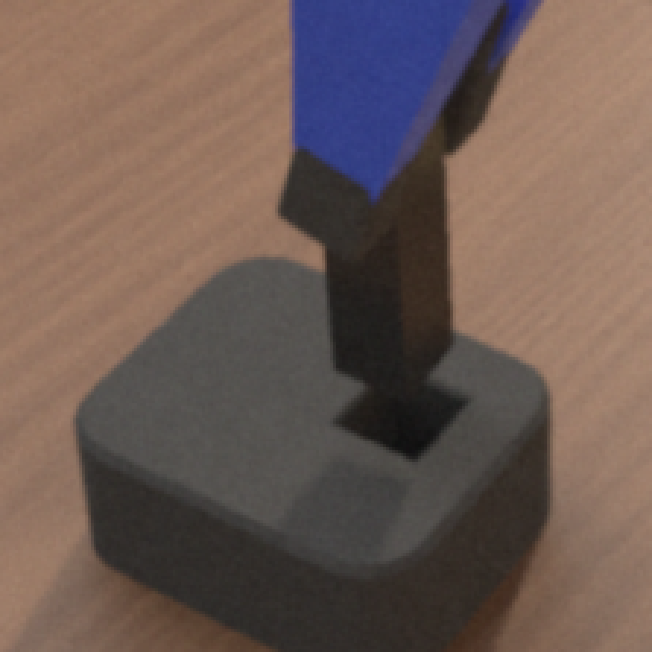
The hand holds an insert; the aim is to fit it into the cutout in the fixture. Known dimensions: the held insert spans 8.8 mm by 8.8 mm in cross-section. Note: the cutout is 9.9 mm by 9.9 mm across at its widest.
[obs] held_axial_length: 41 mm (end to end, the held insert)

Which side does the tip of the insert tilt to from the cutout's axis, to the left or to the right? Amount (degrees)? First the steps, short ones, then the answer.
Tip at x=394, y=357
10 mm back along its center line: x=390, y=292
If it were straight, that would be at x=390, y=286
The difference has a component of 1.2 px to the left
At about 10.19 px/mm, that's 1.2 / 10.19 = 0.1 mm
Its back end leans asin(0.1 / 10) = 1° that way, so its tip points to the right
=> 1° right
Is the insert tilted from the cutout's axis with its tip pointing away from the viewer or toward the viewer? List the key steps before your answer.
Tip at x=394, y=357
10 mm back along its center line: x=390, y=292
If it were straight, that would be at x=390, y=286
The difference has a component of 6.0 px toward the viewer
At about 6.95 px/mm, that's 6.0 / 6.95 = 0.9 mm
Its back end leans asin(0.9 / 10) = 5° that way, so its tip points away from the viewer
=> away
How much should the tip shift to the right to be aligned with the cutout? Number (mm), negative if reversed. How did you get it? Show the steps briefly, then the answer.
Tip at x=394, y=357, cutout at x=403, y=411
Gap along the axis ≈ 7.2 mm
Pushed straight in, it lands at x=396, y=407
Its miss has a component of 6.2 px to the left
Scale that way ≈ 9.82 px/mm
Offset = 6.2 / 9.82 = 0.6 mm
=> +0.6
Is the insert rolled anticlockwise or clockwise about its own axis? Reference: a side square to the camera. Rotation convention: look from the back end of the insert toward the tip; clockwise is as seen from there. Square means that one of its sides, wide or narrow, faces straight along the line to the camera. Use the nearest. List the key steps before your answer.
Across its tip, its midline runs from x=357, y=341 to x=431, y=374
Square to the camera, that would run from x=350, y=361 to x=437, y=354
So it's rolled about 35° clockwise
=> clockwise
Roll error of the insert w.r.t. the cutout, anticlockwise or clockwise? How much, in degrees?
2° anticlockwise
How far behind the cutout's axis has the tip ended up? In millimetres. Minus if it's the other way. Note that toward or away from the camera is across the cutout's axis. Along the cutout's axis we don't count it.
+0.6
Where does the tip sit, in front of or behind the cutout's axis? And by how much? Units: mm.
0.6 mm behind
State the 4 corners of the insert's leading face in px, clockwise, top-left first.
x=381, y=313, x=454, y=345, x=407, y=404, x=333, y=370
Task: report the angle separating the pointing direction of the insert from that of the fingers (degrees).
15
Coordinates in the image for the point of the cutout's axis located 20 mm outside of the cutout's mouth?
x=396, y=268
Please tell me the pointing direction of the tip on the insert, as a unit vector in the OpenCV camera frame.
[-0.06, 0.73, 0.68]
